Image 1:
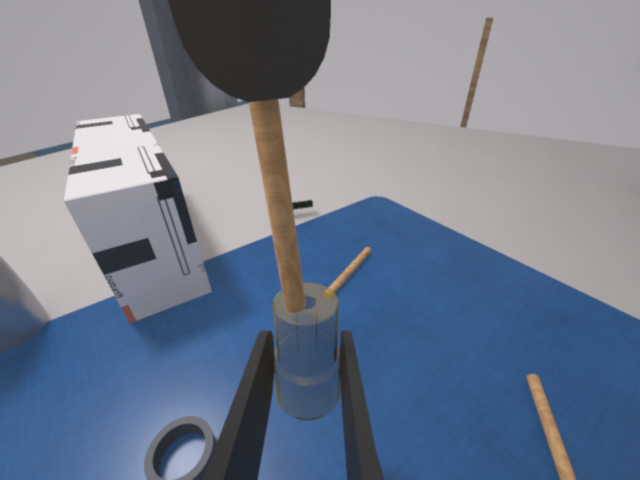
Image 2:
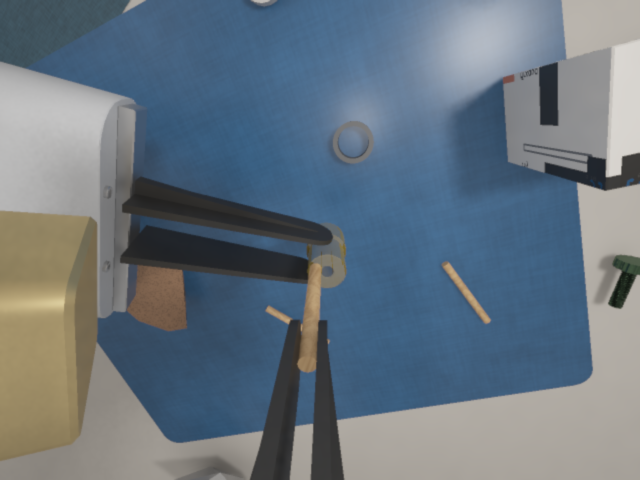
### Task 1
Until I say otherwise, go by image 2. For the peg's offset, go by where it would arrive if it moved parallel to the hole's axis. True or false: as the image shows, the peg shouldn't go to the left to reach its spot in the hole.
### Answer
True

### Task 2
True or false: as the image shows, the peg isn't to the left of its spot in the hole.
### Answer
False

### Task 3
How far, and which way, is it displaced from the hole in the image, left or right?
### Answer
5.4 mm left

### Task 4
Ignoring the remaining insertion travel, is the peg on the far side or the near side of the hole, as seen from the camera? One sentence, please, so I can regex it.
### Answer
It is on the near side.

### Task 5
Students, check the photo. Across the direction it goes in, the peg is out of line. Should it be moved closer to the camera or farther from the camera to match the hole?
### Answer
Farther

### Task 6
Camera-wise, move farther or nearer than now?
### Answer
Farther

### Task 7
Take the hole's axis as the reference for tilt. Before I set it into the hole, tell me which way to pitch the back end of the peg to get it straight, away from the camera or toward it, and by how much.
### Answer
Away from the camera by 5.1°

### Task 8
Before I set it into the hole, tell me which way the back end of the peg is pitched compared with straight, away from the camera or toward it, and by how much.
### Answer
Toward the camera by 5.1°

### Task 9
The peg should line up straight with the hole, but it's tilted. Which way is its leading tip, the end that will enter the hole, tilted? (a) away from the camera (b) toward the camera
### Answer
a
